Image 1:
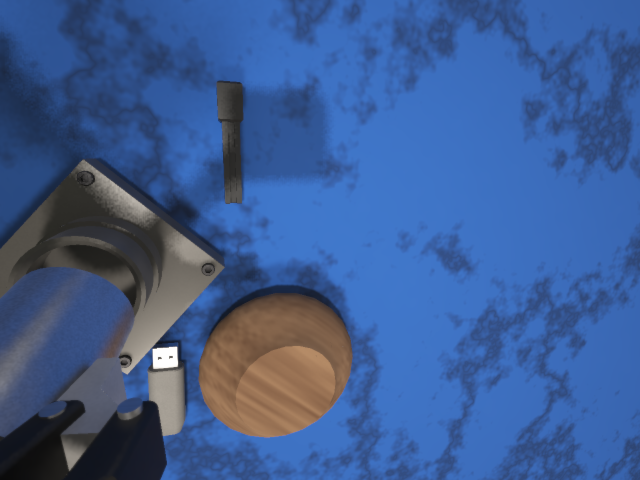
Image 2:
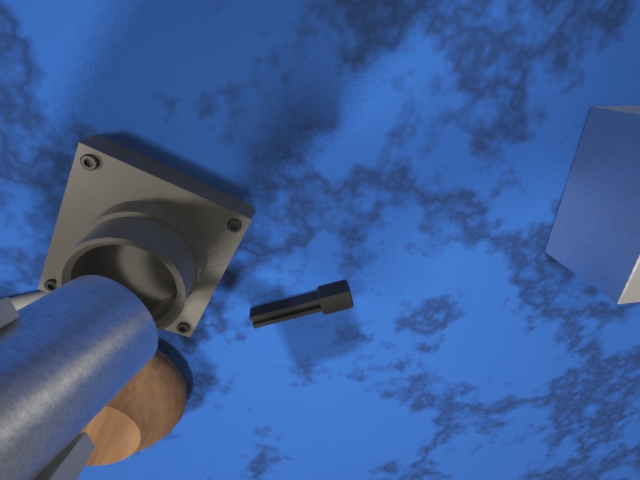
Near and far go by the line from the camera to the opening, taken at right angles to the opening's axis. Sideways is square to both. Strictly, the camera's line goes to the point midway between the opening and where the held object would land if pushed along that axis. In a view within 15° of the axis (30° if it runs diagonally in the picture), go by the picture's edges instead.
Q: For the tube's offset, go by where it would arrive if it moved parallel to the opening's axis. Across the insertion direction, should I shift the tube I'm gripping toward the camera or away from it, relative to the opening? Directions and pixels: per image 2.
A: I should shift it toward the camera.
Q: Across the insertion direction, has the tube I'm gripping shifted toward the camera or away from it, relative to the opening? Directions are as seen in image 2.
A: It has shifted away from the camera.
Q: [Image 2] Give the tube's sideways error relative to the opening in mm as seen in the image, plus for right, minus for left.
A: +2.0 mm
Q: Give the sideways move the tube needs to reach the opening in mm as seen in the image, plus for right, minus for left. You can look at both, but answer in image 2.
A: -2.0 mm
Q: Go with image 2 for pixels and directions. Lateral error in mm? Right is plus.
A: 2.0 mm
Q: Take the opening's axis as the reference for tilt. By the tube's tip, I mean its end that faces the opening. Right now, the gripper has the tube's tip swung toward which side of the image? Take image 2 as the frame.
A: Right
